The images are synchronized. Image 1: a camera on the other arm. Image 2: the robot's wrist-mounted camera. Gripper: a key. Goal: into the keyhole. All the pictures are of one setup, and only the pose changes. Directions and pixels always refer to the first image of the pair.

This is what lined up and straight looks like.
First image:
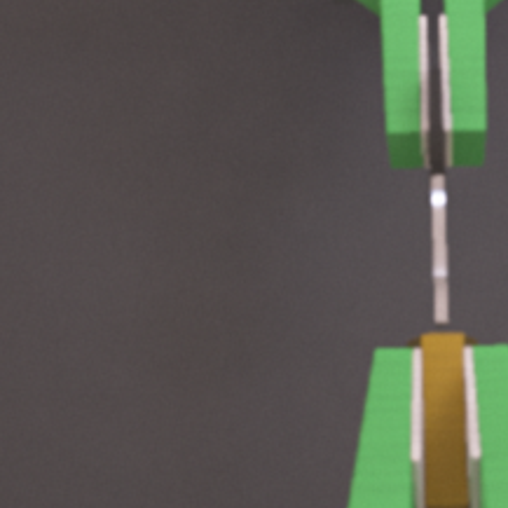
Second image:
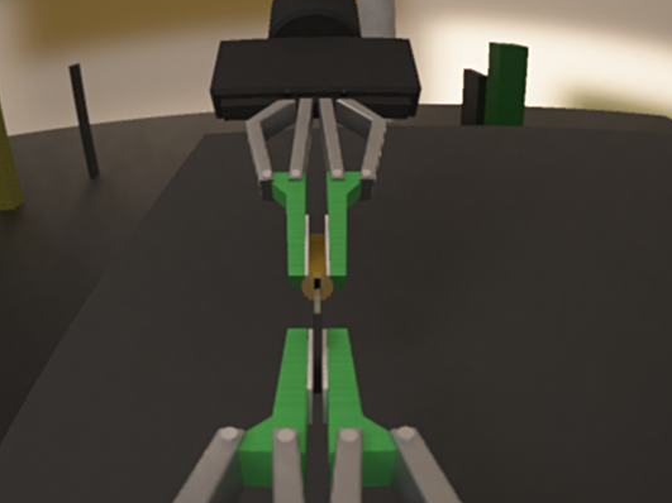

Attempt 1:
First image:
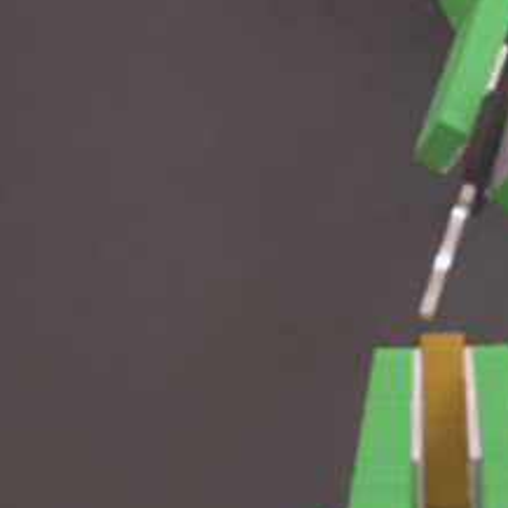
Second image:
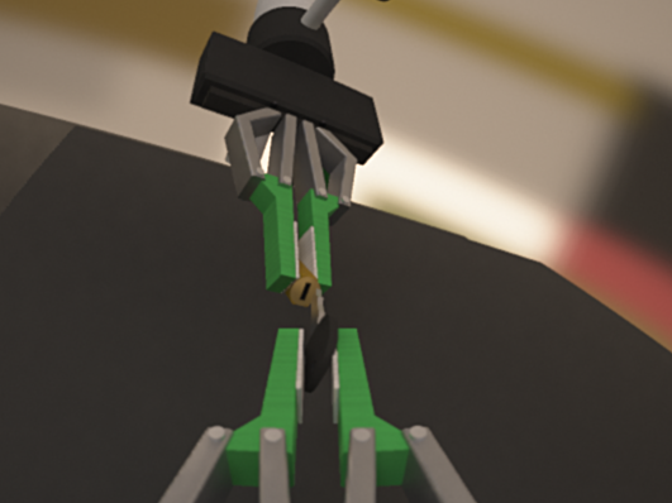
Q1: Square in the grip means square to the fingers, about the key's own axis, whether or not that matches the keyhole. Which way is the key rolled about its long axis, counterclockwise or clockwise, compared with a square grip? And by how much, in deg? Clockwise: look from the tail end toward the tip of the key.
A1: clockwise, 25°
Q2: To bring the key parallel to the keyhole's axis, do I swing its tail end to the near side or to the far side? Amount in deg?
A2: near side, 12°
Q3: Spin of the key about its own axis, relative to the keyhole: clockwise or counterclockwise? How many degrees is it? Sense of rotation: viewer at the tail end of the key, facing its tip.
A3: clockwise, 1°
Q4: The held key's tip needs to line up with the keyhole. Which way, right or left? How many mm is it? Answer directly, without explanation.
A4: right, 3.2 mm

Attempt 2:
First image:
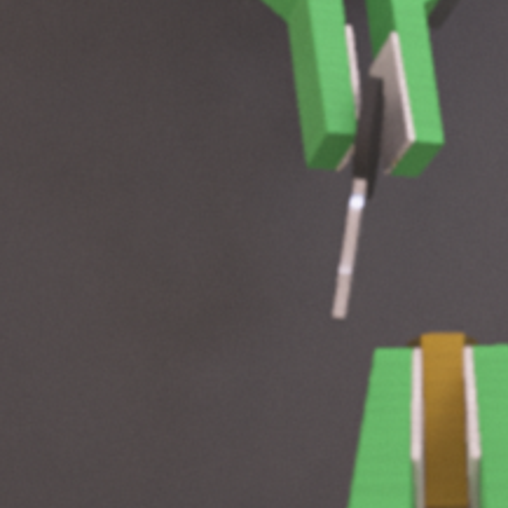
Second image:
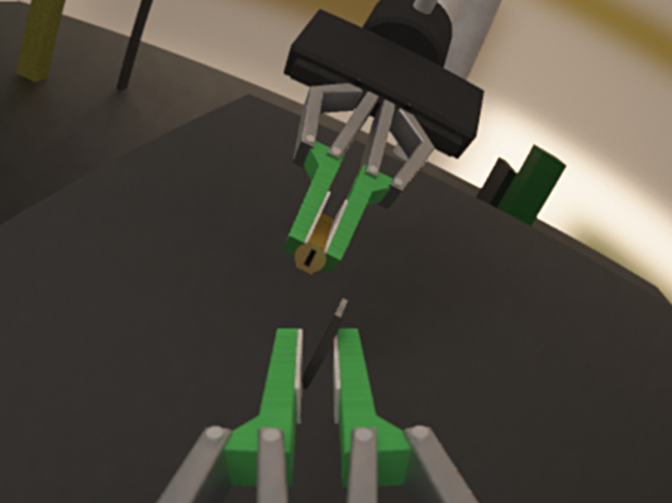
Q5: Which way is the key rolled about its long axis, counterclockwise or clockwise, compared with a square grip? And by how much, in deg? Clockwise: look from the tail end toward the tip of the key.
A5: clockwise, 24°
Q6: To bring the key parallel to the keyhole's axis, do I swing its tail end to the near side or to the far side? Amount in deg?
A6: 0°
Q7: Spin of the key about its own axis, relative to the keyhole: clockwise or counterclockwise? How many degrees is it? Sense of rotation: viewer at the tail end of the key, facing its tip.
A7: counterclockwise, 2°
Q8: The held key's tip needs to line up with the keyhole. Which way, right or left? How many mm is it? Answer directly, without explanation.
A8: right, 21.6 mm

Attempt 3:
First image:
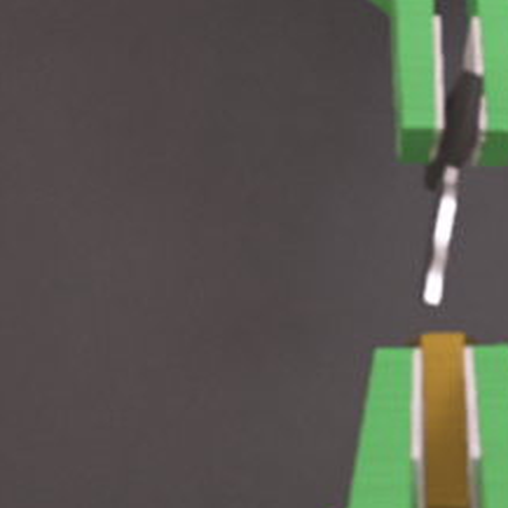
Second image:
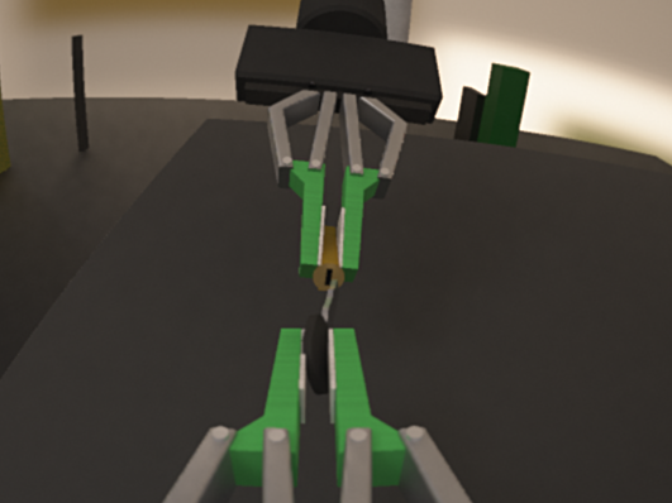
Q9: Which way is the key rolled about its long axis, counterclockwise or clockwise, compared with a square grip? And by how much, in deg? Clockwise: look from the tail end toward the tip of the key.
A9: counterclockwise, 15°
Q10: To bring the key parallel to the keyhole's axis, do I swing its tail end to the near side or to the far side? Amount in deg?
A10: near side, 8°
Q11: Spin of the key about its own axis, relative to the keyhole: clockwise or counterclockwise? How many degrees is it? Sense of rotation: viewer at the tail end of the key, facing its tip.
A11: counterclockwise, 22°
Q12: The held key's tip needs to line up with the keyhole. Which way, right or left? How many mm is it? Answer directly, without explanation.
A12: right, 2.4 mm

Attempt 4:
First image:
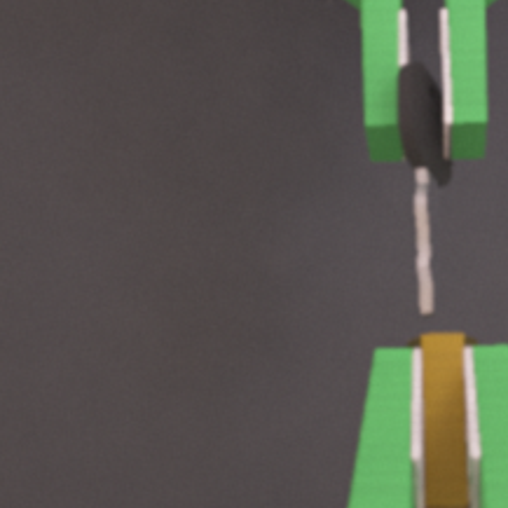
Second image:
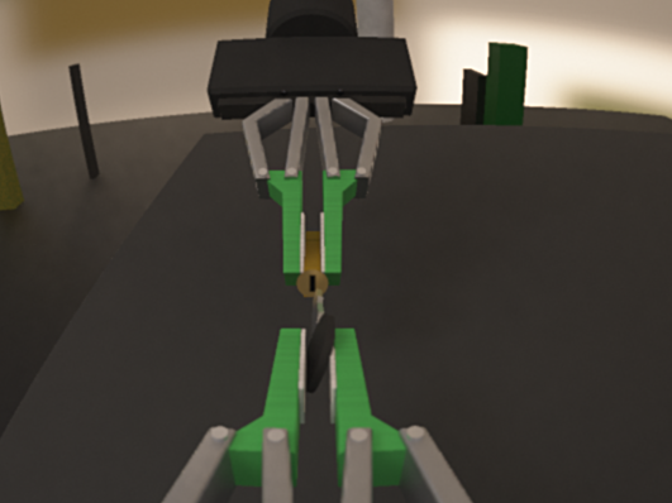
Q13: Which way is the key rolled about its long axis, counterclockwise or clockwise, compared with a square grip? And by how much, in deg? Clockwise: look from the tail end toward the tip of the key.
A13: clockwise, 19°
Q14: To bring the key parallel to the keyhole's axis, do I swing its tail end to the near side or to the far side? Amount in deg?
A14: 0°
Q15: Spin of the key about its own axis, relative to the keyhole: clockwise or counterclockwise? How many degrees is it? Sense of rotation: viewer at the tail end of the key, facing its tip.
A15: clockwise, 19°
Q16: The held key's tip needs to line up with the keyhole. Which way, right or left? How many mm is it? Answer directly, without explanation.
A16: right, 2.6 mm
